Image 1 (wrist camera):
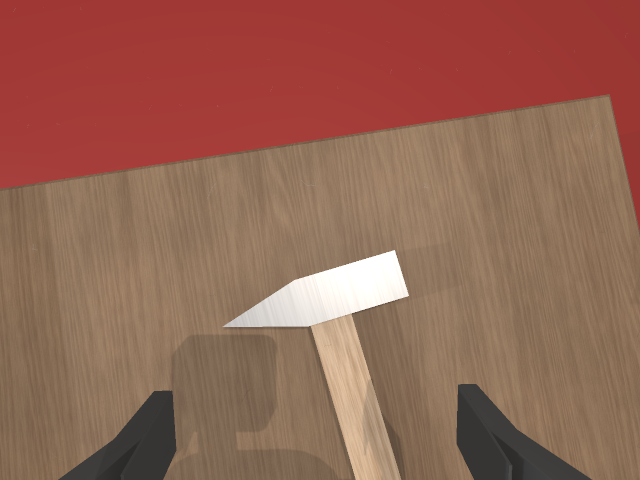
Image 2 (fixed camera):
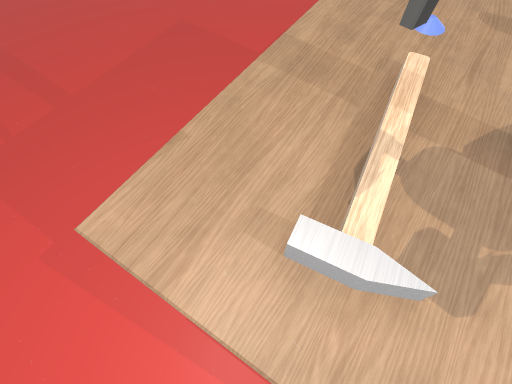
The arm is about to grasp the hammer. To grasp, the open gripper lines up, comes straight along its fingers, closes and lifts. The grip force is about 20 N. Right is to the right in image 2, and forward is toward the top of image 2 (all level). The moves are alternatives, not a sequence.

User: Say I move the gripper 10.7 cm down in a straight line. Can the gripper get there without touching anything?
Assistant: Yes.

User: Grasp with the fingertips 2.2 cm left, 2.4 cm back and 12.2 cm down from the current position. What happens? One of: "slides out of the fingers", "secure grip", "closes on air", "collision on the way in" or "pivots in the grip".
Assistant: closes on air

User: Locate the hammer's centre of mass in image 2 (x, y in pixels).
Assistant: (351, 237)
